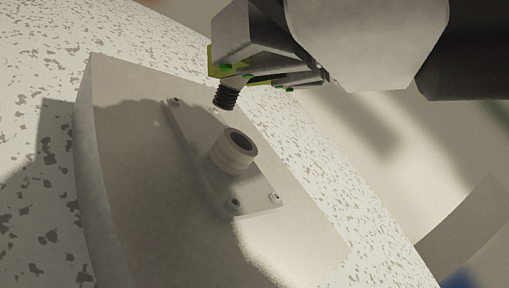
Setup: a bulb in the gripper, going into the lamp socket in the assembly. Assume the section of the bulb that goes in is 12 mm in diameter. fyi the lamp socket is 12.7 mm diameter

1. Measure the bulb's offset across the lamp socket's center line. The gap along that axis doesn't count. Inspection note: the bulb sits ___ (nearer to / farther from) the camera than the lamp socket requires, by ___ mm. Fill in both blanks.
Farther from, 12.5 mm
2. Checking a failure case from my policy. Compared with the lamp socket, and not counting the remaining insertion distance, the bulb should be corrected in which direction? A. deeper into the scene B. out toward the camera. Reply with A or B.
B
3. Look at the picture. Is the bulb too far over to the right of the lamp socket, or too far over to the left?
left
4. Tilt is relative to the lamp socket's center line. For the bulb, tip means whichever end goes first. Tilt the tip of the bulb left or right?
Left
